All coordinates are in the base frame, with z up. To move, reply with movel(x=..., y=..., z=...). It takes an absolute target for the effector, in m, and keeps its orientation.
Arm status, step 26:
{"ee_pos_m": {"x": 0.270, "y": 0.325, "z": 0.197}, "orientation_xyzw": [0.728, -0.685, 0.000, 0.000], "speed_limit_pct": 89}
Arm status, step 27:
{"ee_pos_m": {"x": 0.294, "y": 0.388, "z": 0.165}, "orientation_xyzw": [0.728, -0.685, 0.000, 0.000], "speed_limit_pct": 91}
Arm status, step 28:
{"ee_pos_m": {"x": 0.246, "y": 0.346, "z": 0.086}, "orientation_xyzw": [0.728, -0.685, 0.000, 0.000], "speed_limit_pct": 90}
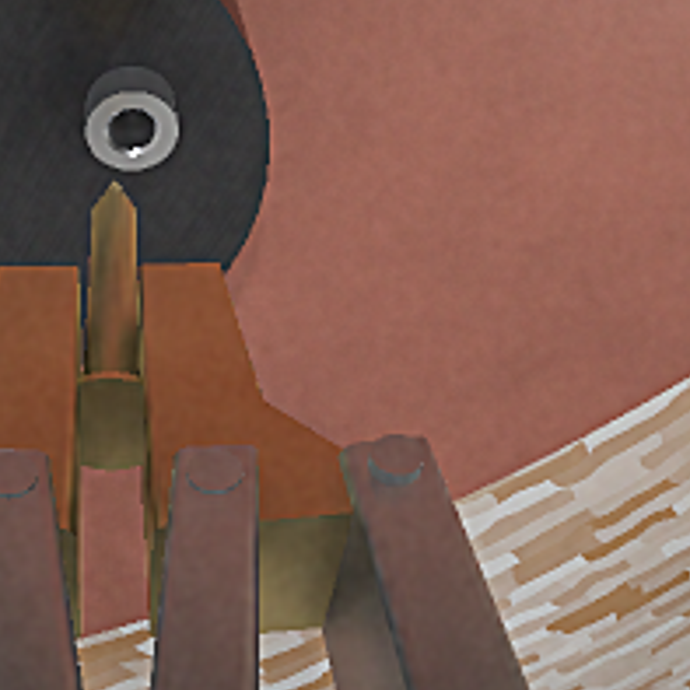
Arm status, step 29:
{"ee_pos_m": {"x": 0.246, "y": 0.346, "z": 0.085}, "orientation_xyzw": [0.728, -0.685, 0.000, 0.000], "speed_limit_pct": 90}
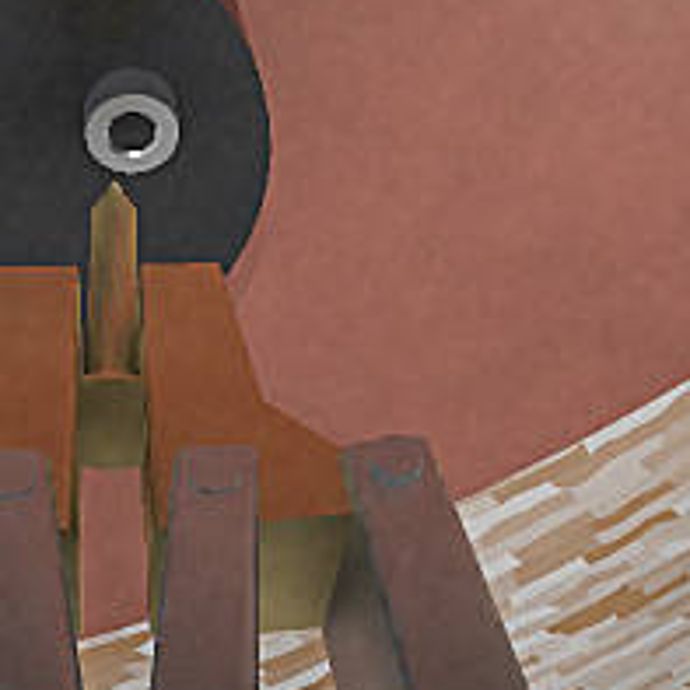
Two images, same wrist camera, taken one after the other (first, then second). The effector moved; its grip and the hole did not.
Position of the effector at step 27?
{"x": 0.294, "y": 0.388, "z": 0.165}
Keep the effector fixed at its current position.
movel(x=0.246, y=0.346, z=0.085)
